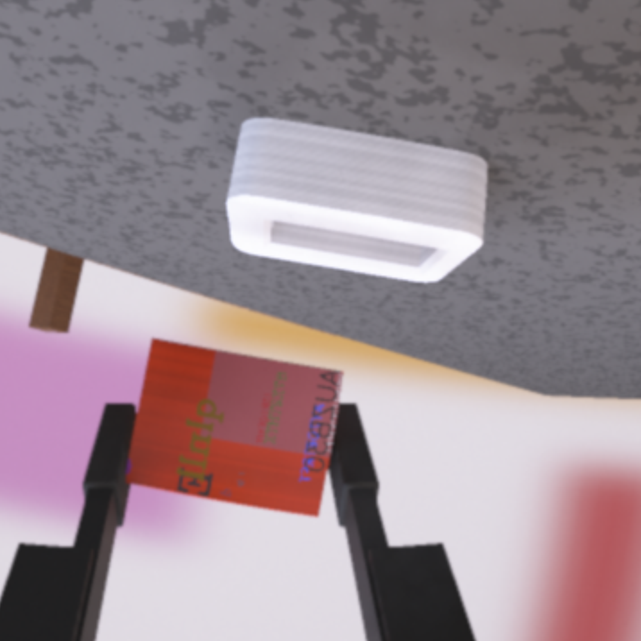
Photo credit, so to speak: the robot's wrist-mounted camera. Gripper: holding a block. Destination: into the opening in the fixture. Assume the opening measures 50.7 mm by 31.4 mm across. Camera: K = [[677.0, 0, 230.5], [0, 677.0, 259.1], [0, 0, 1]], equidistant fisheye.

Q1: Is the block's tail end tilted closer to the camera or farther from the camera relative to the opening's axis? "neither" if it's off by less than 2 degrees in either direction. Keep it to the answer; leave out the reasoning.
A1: neither
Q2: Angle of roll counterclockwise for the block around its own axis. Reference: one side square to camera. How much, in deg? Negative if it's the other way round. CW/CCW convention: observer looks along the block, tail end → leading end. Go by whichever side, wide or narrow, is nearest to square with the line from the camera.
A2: 0
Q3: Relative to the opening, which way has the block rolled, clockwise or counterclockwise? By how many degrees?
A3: 2 degrees clockwise
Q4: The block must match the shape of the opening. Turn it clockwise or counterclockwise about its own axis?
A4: Counterclockwise
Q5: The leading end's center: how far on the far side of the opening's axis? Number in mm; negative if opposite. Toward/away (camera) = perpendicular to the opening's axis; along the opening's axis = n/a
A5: -16
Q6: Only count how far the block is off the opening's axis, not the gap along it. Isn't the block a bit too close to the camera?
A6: Yes
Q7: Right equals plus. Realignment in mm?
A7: 25 mm
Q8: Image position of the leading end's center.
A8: [246, 359]
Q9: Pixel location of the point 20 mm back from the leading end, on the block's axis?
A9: [233, 431]
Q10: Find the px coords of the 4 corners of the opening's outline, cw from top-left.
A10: [270, 221], [442, 250], [418, 273], [268, 248]
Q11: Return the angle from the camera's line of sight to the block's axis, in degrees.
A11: 85
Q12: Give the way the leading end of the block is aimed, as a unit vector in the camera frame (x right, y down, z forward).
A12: [0.18, -0.96, 0.22]
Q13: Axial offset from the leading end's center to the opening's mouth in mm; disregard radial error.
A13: 40 mm
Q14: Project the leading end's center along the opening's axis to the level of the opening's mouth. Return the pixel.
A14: [270, 222]
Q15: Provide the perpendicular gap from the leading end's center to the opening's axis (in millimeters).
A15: 30
